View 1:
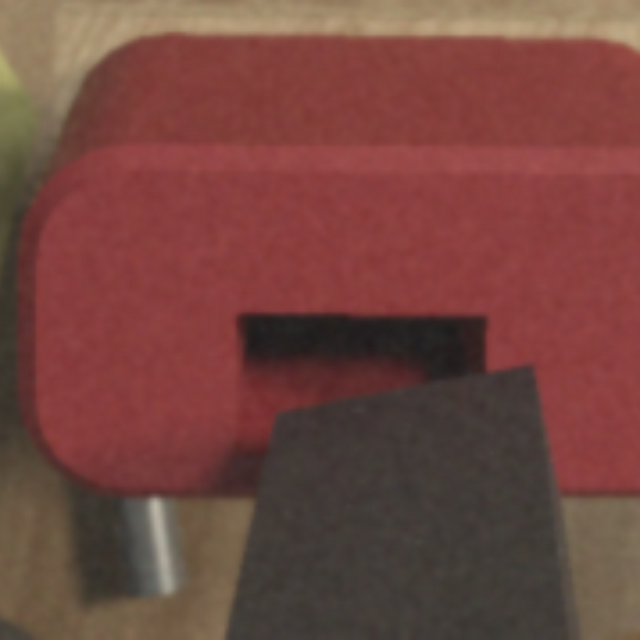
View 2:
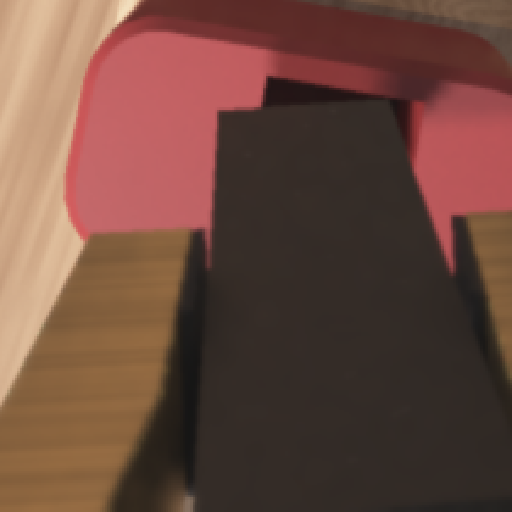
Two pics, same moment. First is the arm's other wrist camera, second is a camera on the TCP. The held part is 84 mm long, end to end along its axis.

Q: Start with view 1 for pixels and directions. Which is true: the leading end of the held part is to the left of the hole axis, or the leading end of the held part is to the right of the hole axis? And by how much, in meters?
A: 0.0044 m right

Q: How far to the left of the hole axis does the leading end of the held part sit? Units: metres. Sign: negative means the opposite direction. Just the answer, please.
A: -0.0044

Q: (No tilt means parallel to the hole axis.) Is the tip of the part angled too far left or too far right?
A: Too far right

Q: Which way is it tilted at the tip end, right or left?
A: right

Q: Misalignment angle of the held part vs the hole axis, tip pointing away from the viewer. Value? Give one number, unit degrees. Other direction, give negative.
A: 5

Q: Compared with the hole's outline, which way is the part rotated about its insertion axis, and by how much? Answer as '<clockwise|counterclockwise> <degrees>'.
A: counterclockwise 13

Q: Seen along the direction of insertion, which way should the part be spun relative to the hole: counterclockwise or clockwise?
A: It should be spun clockwise.

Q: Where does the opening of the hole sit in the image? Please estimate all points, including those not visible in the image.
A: [361, 384]

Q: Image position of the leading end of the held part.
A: [419, 461]

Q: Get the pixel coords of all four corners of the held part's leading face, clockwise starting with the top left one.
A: [275, 412], [533, 363], [562, 509], [305, 558]

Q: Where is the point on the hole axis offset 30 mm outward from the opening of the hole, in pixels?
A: [370, 556]

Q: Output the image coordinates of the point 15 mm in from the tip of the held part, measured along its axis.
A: [416, 539]

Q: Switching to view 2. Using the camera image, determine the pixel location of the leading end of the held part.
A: [305, 155]

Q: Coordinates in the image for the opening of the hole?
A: [337, 138]

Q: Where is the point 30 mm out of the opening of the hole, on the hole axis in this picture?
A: [342, 201]

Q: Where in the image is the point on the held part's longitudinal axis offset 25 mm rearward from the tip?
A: [316, 234]

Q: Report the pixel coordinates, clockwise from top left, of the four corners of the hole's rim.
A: [266, 74], [425, 103], [409, 202], [248, 173]

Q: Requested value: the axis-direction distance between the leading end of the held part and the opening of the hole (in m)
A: 0.0139

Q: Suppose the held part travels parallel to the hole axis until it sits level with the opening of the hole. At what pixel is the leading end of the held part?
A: [305, 129]

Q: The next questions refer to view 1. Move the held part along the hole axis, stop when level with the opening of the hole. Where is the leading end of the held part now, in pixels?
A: [411, 388]

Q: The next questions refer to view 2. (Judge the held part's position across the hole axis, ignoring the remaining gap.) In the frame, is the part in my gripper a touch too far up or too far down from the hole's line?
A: up
